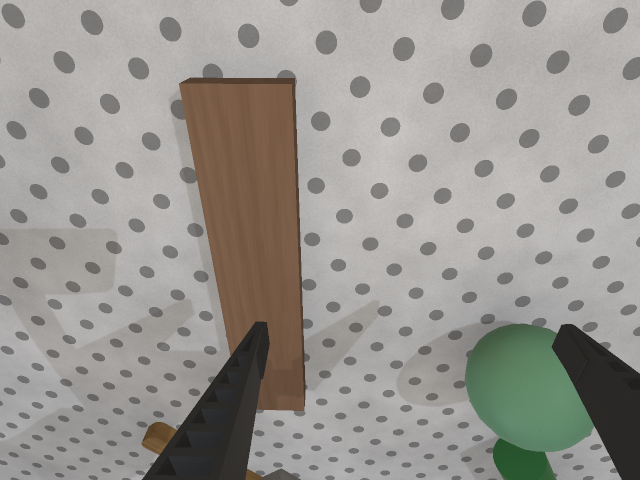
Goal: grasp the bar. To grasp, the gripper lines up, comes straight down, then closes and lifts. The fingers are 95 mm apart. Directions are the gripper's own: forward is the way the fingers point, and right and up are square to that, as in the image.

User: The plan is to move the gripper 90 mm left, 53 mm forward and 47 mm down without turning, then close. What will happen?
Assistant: The fingers miss it, and close on air.

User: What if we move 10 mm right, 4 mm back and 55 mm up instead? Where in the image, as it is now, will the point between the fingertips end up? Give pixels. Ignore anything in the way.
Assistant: (478, 187)

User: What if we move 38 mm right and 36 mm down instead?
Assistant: (499, 402)

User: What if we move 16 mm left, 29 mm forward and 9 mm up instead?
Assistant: (357, 262)

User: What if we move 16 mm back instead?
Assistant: (418, 373)

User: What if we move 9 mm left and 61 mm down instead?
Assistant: (373, 436)

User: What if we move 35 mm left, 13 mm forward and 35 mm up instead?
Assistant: (303, 224)

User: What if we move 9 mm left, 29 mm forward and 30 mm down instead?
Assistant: (370, 332)

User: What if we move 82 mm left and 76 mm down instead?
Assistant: (207, 452)
